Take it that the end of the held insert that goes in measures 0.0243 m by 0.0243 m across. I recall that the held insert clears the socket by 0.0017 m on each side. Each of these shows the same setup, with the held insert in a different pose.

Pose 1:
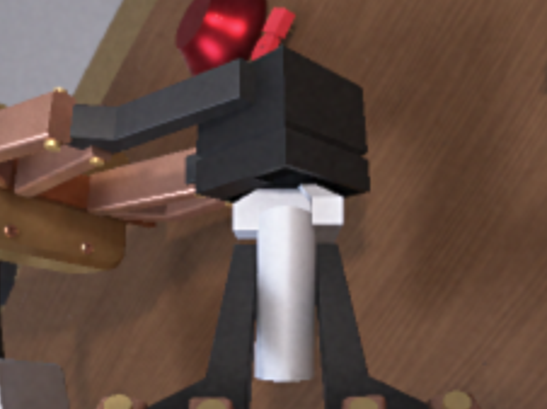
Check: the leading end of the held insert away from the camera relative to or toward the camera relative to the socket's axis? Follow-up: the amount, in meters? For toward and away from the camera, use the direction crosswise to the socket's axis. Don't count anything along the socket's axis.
toward, 0.0027 m
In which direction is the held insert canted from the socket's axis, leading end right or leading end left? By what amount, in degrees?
right, 1.7°
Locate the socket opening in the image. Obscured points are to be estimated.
(283, 193)

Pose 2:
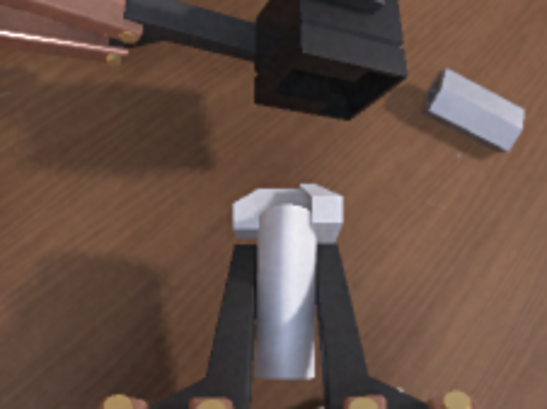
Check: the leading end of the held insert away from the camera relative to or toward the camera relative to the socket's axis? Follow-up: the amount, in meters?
toward, 0.0053 m
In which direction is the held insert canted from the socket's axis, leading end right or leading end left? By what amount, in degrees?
right, 1.4°
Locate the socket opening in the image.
(328, 90)
